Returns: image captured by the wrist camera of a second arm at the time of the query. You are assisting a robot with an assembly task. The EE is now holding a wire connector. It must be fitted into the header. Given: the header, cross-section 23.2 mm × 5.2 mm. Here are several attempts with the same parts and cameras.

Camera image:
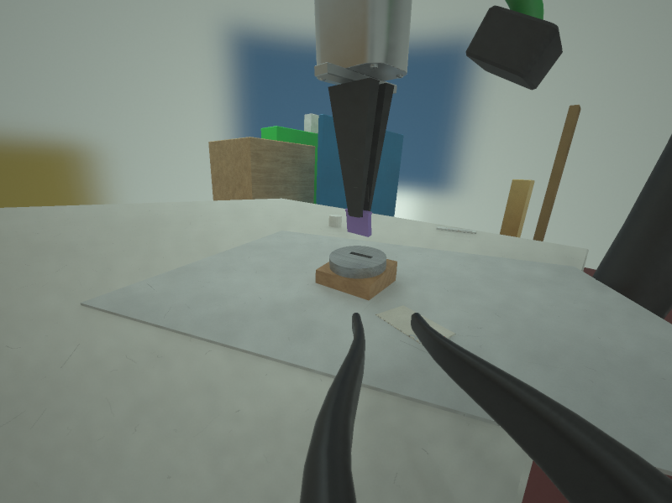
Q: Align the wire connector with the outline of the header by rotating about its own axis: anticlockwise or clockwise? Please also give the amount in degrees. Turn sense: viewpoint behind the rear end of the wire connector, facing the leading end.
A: Anticlockwise, 6°
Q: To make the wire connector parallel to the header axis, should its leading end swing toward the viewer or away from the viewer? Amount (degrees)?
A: Toward, 6°
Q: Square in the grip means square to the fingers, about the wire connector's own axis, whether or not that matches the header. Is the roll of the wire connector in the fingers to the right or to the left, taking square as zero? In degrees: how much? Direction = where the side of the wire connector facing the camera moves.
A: 0°
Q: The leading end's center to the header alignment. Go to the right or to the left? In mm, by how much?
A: Right, 1.8 mm
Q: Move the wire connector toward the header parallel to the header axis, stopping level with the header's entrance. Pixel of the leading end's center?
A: (358, 257)

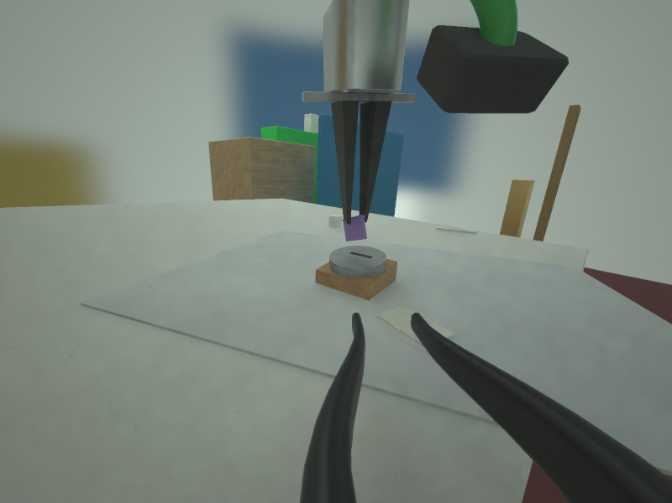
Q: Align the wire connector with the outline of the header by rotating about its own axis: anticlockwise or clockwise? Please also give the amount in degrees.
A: Anticlockwise, 13°
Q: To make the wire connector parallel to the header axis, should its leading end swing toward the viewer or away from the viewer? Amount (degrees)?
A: Away, 18°
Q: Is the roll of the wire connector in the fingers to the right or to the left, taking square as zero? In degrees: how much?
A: Right, 28°
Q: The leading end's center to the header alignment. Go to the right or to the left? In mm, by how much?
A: Right, 4.4 mm
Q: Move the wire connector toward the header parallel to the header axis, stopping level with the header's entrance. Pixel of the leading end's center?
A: (356, 254)

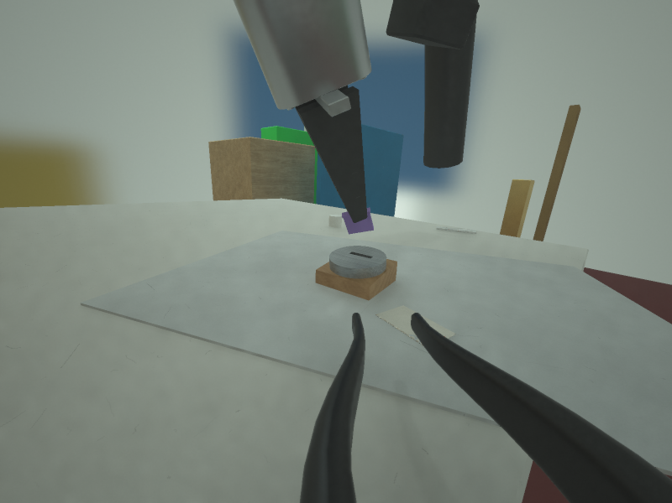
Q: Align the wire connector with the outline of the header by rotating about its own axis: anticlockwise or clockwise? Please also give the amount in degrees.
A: Clockwise, 26°
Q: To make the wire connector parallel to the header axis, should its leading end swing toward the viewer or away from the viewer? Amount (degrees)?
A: Toward, 24°
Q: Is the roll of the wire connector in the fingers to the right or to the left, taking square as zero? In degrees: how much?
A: Left, 20°
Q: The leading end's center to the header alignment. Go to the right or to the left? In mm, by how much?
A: Right, 0.1 mm
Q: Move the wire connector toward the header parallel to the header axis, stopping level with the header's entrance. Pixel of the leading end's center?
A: (360, 255)

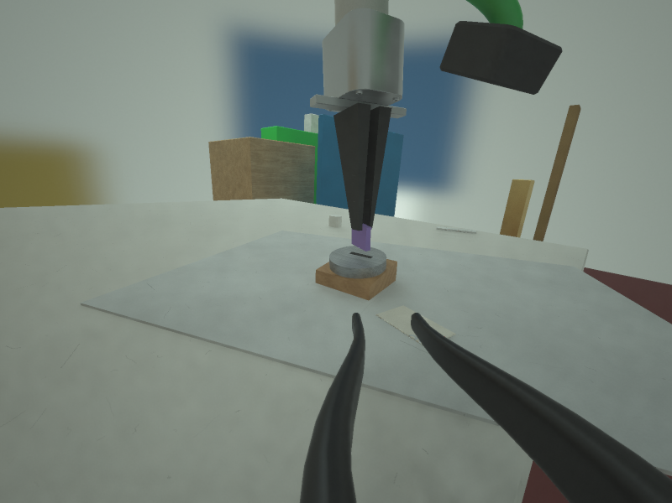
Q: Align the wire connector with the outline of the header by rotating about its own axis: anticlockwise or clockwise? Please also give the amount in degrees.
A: Anticlockwise, 26°
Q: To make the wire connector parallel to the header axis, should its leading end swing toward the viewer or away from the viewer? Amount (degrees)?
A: 0°
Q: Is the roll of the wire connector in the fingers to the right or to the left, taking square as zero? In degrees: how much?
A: 0°
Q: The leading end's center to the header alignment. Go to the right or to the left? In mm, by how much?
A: Right, 0.4 mm
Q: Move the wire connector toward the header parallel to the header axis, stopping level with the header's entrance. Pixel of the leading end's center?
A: (360, 256)

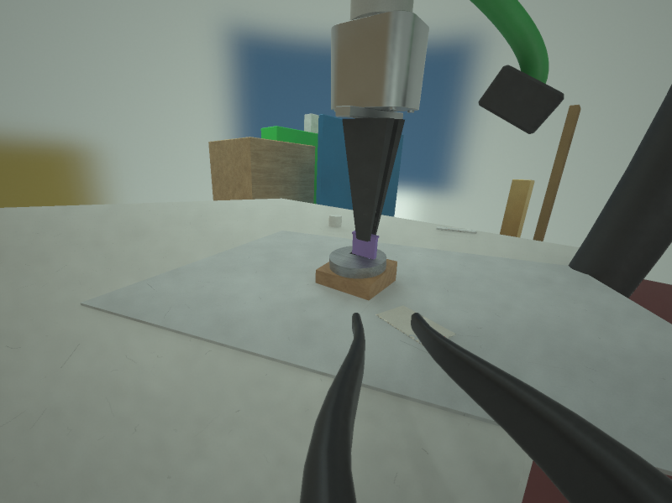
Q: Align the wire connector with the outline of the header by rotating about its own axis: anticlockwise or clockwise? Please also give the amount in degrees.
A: 0°
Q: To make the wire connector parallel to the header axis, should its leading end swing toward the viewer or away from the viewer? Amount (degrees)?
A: Toward, 2°
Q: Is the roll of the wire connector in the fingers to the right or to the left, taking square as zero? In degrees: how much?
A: 0°
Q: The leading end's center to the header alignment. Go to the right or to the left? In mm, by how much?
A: Left, 2.9 mm
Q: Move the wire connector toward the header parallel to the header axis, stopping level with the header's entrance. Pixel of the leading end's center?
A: (363, 256)

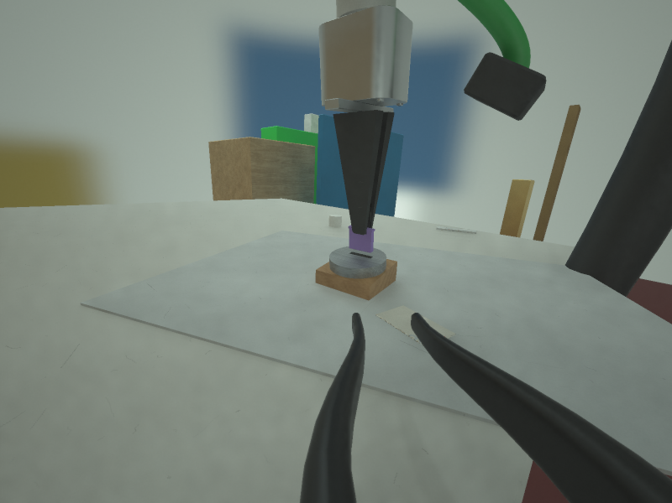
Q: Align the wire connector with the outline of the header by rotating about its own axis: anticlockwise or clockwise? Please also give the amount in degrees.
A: 0°
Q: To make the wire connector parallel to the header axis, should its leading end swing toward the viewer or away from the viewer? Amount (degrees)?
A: 0°
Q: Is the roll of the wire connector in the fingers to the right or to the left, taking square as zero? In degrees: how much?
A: 0°
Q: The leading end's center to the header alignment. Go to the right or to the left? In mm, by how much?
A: 0.0 mm
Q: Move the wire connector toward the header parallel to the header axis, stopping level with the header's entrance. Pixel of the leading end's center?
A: (360, 255)

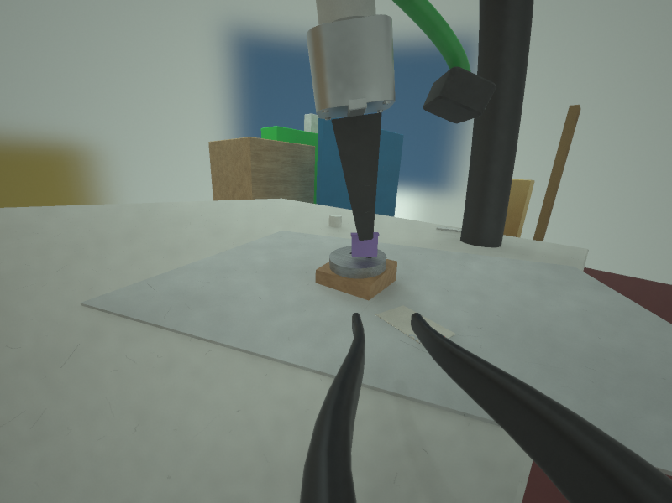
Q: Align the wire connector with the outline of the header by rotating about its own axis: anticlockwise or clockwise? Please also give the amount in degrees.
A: Clockwise, 33°
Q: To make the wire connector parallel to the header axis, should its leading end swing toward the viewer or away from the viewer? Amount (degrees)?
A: 0°
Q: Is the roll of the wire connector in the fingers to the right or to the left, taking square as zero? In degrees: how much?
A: 0°
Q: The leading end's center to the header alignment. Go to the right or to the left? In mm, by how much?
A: Left, 3.2 mm
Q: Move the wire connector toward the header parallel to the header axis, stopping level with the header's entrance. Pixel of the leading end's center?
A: (364, 258)

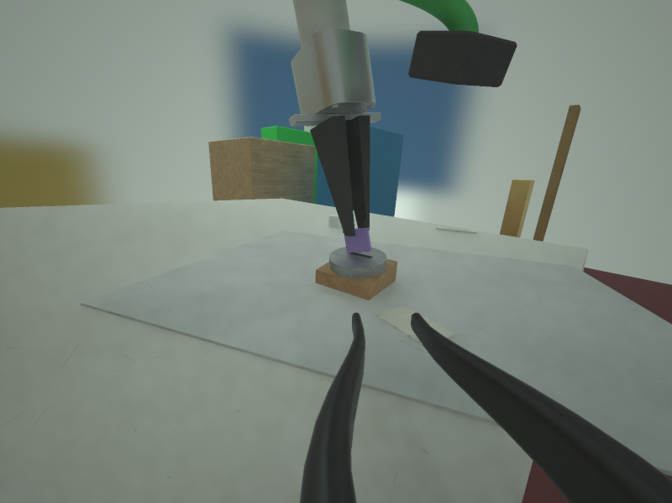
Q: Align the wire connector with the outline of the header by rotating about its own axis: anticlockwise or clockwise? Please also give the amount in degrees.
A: Clockwise, 10°
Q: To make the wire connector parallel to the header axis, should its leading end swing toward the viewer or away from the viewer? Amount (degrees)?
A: Away, 9°
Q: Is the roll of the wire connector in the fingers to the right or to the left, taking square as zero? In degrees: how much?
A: Right, 31°
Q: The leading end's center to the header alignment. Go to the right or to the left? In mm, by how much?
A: Right, 1.6 mm
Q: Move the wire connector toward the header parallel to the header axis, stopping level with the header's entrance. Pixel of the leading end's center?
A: (359, 254)
